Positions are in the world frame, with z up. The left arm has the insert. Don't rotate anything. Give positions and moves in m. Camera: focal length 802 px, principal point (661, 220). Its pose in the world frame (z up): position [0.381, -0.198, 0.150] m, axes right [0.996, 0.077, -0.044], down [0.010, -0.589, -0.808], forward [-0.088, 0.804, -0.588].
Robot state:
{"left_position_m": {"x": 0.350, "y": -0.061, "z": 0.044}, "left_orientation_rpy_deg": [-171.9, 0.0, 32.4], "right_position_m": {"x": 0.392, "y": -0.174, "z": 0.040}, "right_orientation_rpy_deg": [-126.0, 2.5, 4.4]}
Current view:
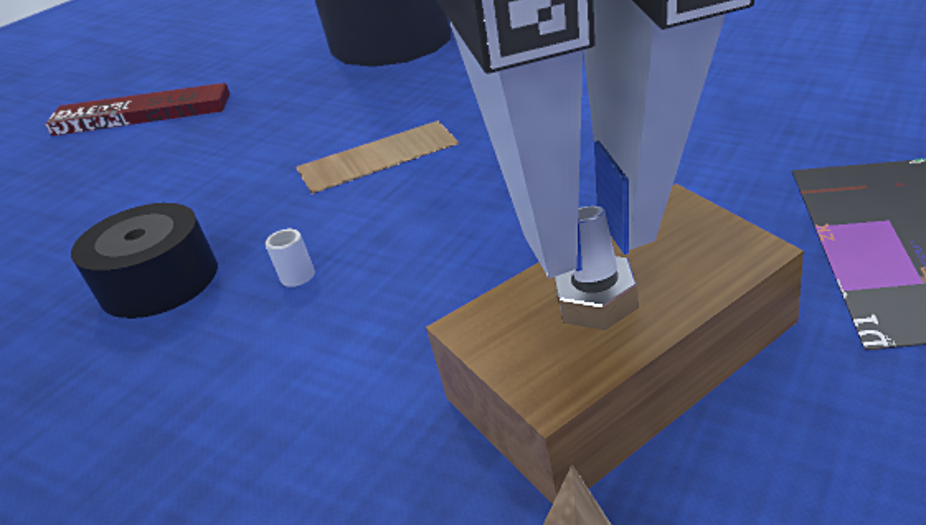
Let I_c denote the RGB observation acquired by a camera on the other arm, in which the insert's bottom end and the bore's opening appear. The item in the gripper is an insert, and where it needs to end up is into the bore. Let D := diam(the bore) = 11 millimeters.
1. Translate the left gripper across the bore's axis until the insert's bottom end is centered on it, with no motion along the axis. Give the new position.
{"x": 0.349, "y": -0.057, "z": 0.044}
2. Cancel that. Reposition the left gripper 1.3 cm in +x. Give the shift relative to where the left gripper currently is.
{"x": 0.013, "y": 0.000, "z": 0.000}
